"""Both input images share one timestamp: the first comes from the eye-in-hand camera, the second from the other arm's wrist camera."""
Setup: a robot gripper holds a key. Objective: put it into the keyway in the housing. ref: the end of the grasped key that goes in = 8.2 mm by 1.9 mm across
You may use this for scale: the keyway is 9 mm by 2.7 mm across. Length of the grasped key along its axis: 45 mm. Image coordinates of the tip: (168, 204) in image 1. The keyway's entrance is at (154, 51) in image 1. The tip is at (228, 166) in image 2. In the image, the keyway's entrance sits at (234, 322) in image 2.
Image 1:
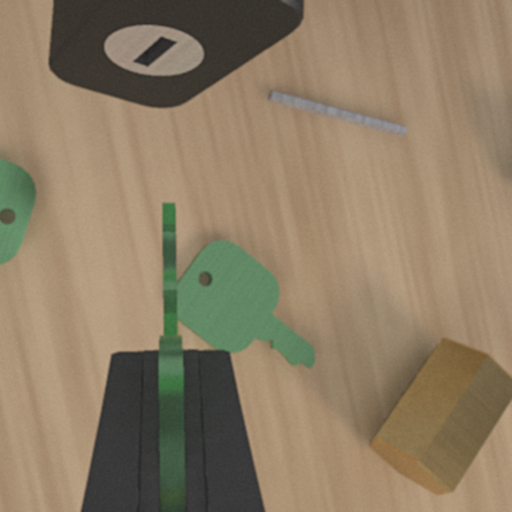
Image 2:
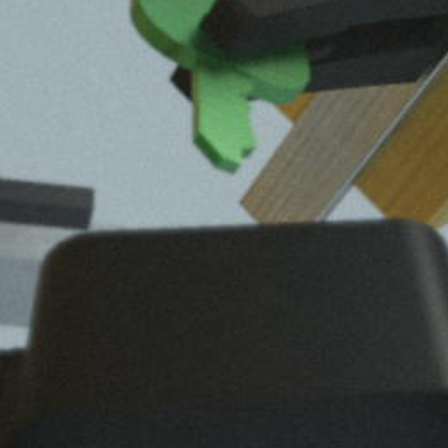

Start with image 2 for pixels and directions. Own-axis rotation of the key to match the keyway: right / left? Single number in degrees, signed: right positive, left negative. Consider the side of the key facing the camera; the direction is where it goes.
-30

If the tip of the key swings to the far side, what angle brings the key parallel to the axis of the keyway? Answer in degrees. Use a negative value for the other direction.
-4

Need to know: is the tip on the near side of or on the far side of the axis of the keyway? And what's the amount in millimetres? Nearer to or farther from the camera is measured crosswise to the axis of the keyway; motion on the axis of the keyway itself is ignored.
near side, 3.6 mm

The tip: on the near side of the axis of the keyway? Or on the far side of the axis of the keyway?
near side
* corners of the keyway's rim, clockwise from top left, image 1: (132, 61), (161, 35), (178, 41), (148, 66)
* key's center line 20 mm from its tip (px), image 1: (170, 346)
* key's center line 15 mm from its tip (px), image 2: (224, 90)
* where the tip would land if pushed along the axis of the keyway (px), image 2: (235, 296)
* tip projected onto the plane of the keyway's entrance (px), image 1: (176, 58)

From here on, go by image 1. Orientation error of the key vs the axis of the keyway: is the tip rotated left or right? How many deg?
left, 4°

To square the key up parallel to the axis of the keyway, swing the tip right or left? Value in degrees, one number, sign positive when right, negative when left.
4

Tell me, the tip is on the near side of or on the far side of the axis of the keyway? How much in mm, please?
far side, 1.5 mm

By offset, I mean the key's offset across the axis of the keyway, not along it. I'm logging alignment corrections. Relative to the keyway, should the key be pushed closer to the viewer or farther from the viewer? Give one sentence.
It should be pushed closer to the viewer.
